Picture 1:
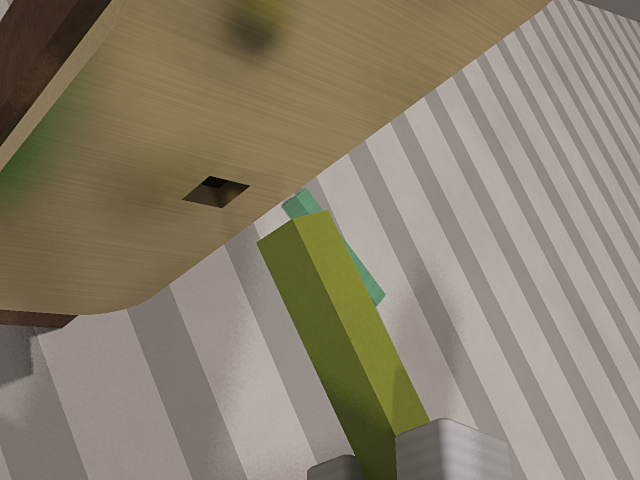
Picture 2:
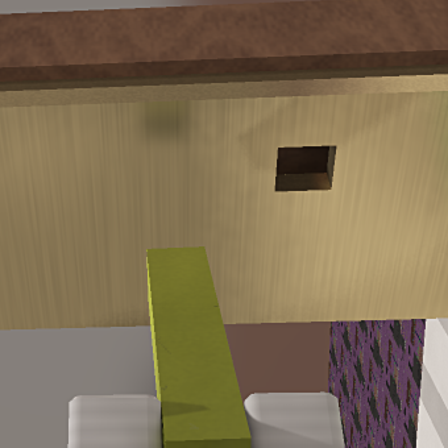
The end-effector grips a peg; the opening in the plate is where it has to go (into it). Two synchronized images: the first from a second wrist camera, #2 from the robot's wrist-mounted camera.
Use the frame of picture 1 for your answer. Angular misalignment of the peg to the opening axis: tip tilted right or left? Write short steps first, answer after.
Tip at (292, 226)
30 mm back along its center line: (383, 418)
If it were straight, that would be at (335, 434)
The difference has a component of 55.0 px right
At about 7.47 px/mm, that's 55.0 / 7.47 = 7.4 mm
Its tail end leans asin(7.4 / 30) = 14° that way, so its tip points left
Answer: left
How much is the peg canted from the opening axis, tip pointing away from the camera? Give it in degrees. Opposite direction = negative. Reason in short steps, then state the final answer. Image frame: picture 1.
If it were straight, the peg would be seen about 65° from end-on
It's seen about 81° from end-on
Its tail end leans 81 - 65 = 16° away from the camera, so its tip points towards the camera
Answer: -16
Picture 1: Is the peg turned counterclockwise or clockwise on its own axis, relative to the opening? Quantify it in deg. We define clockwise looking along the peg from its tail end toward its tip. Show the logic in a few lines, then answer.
Across its tip, its midline runs from (274, 237) to (310, 213)
Matched to the opening, that would run from (274, 237) to (310, 213)
So it's rolled about 0°
Answer: 0°
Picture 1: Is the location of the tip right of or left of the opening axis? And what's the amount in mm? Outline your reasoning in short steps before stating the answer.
Tip at (292, 226), opening at (216, 192)
Gap along the axis ≈ 17.5 mm
Pushed straight in, it lands at (271, 125)
Its miss has a component of 66.1 px right
Scale that way ≈ 6.09 px/mm
Offset = 66.1 / 6.09 = 10.9 mm
Answer: right, 10.9 mm
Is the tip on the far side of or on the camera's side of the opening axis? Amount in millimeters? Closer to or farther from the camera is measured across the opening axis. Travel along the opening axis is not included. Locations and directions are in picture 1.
camera's side, 17.9 mm
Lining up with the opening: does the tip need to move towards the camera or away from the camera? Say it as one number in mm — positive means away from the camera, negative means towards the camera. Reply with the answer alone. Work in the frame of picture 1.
17.9
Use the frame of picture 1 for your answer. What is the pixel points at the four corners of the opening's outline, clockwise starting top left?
(181, 199), (209, 175), (250, 185), (222, 208)
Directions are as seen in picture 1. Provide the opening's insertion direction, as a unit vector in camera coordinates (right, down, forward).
[-0.20, -0.89, 0.40]
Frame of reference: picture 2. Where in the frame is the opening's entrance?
(305, 169)
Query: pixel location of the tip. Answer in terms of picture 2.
(176, 274)
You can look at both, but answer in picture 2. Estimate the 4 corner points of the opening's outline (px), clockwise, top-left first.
(277, 147), (336, 145), (331, 189), (274, 191)
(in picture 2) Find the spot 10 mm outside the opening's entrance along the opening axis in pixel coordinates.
(316, 212)
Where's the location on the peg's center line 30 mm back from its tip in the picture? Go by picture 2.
(194, 389)
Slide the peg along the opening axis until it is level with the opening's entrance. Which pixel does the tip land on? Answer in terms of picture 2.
(170, 193)
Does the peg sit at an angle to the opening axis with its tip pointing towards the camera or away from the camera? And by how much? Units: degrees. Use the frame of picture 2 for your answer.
away, 20°
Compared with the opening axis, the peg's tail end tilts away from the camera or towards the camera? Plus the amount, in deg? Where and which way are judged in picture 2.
towards, 20°
